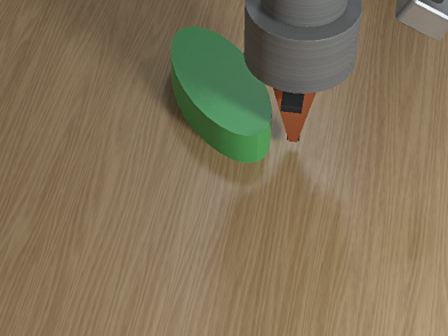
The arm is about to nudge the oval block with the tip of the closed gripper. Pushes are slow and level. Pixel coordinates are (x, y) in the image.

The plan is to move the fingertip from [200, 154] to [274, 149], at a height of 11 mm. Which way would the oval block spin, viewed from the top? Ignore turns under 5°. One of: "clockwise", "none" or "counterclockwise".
counterclockwise
